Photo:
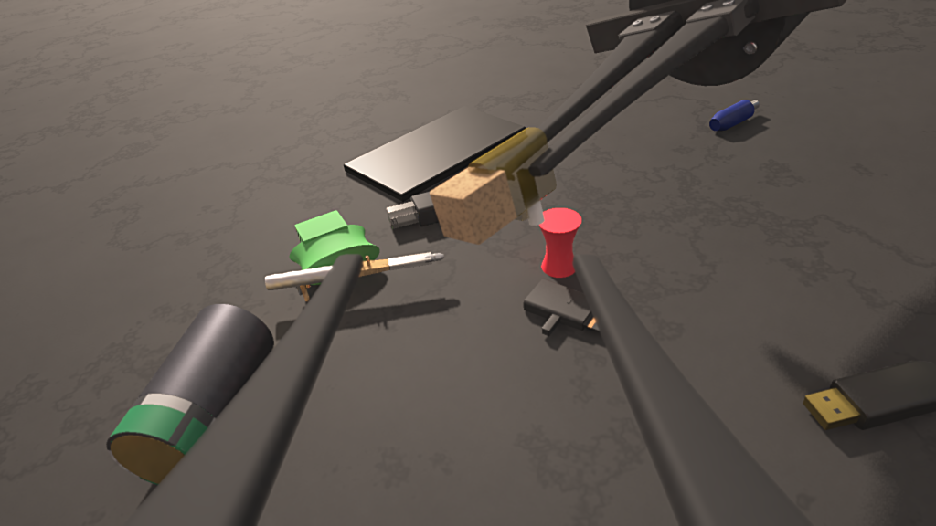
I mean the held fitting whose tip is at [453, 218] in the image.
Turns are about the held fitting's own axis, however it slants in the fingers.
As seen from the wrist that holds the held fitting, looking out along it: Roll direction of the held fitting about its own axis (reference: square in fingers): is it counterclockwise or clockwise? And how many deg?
5 degrees counterclockwise
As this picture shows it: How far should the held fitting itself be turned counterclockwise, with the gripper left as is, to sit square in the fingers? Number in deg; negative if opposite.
5
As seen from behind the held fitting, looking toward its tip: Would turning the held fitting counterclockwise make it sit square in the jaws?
No
